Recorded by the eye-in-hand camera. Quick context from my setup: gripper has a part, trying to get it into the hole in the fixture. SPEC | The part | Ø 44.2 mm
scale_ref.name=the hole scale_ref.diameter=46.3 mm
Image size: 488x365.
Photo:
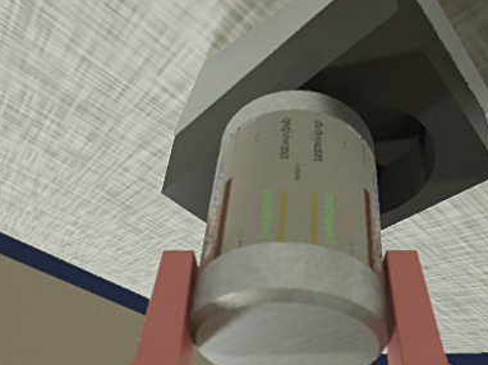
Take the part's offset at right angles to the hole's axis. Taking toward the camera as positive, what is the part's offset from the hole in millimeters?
11 mm
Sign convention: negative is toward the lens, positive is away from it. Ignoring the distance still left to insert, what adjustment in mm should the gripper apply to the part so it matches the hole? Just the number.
11
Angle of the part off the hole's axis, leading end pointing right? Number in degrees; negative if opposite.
1
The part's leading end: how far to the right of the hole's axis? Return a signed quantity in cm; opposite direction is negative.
-1.8
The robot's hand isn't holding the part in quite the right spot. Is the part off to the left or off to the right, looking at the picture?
It's off to the left.
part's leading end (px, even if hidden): (297, 154)
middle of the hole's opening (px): (358, 168)
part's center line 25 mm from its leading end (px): (293, 219)
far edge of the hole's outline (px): (356, 218)
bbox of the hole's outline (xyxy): [285, 104, 435, 218]
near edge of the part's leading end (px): (291, 92)
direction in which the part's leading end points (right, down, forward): [0.05, -0.85, 0.53]
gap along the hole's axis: 0.4 cm
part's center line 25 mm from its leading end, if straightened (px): (295, 219)
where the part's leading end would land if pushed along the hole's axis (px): (297, 144)
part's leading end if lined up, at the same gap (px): (359, 178)
